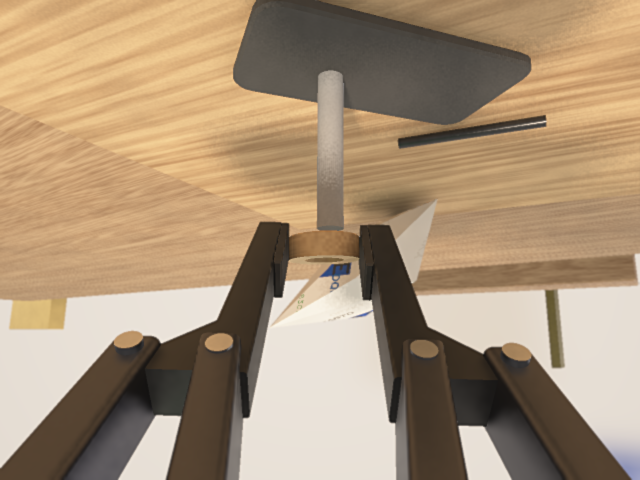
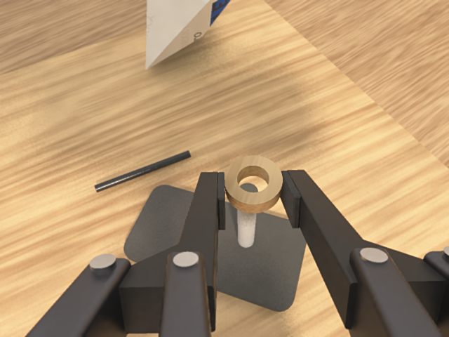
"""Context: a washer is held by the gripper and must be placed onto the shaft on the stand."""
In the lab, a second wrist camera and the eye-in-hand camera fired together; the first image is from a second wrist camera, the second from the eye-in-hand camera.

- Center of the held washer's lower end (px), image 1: (323, 237)
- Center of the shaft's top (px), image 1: (330, 228)
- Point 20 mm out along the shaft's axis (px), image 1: (330, 300)
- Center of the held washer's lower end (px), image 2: (253, 188)
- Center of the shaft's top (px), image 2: (247, 191)
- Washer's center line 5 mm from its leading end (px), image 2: (253, 181)
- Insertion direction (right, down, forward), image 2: [0.05, 0.55, 0.84]
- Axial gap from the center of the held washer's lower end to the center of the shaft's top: 2.4 mm
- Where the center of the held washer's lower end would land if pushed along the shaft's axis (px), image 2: (252, 192)
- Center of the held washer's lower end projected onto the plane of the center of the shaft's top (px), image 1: (323, 228)

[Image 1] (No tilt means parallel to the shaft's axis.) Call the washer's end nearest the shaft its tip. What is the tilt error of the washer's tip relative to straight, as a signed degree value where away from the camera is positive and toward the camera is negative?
-2°

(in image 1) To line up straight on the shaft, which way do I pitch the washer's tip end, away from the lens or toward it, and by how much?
Away from the lens, 2°

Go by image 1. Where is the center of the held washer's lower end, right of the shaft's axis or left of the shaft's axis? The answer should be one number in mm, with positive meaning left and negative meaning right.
+1.8

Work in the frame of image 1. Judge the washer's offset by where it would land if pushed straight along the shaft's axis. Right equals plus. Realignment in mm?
1.8 mm

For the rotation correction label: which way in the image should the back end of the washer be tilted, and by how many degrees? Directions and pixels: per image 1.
Left, 2°

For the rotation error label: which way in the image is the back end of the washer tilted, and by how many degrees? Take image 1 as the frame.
Right, 2°

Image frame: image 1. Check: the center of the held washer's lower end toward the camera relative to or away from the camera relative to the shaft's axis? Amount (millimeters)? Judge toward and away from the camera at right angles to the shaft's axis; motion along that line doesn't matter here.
0.2 mm toward

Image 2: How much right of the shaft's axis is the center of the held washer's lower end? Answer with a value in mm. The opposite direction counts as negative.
+1.8
